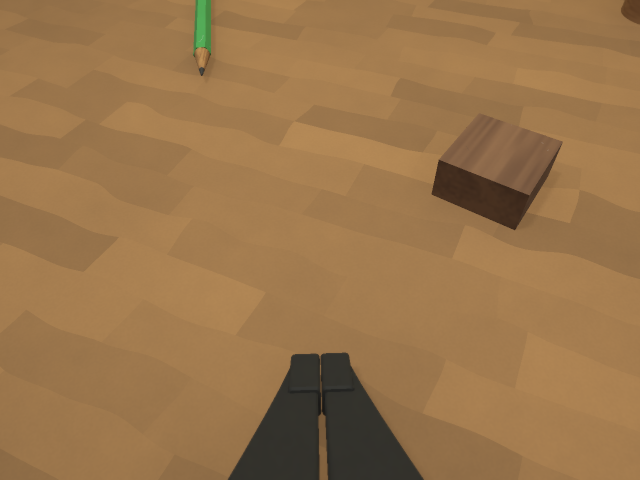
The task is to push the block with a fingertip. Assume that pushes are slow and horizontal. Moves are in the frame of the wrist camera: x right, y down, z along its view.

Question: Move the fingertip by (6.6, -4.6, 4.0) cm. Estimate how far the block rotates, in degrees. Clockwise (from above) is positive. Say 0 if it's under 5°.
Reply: -28
